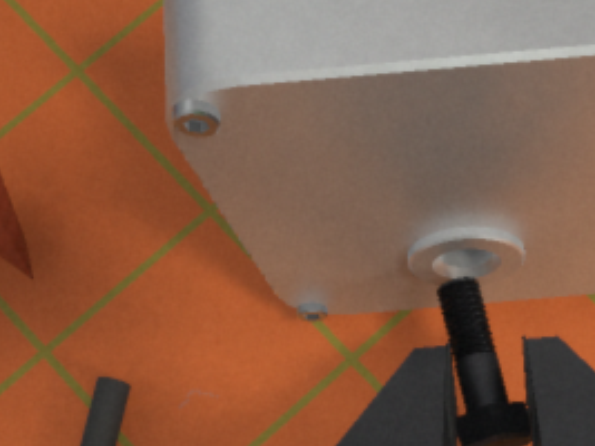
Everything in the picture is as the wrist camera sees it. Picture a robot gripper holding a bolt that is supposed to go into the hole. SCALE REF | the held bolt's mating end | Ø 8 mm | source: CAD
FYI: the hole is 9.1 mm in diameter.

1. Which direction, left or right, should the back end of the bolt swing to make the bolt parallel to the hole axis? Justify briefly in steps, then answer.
Tip at [457, 286]
20 mm back along its center line: [484, 392]
If it were straight, that would be at [465, 394]
The difference has a component of 18.5 px right
At about 5.72 px/mm, that's 18.5 / 5.72 = 3.2 mm
Its back end leans asin(3.2 / 20) = 9° that way, so its tip points left
Answer: left
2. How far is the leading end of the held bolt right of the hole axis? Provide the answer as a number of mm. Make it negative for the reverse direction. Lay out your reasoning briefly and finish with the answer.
Tip at [457, 286], hole at [466, 264]
Gap along the axis ≈ 3.2 mm
Pushed straight in, it lands at [456, 269]
Its miss has a component of 11.0 px left
Scale that way ≈ 5.63 px/mm
Offset = 11.0 / 5.63 = 2.0 mm
Answer: -2.0
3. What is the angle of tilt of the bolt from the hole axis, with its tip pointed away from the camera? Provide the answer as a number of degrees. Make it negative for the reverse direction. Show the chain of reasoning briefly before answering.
Tip at [457, 286]
20 mm back along its center line: [484, 392]
If it were straight, that would be at [465, 394]
The difference has a component of 0.4 px farther from the camera
At about 1.68 px/mm, that's 0.4 / 1.68 = 0.2 mm
Its back end leans asin(0.2 / 20) = 1° that way, so its tip points closer to the camera
Answer: -1
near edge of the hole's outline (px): [466, 253]
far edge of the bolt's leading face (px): [458, 294]
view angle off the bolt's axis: 68°
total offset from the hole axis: 2.6 mm
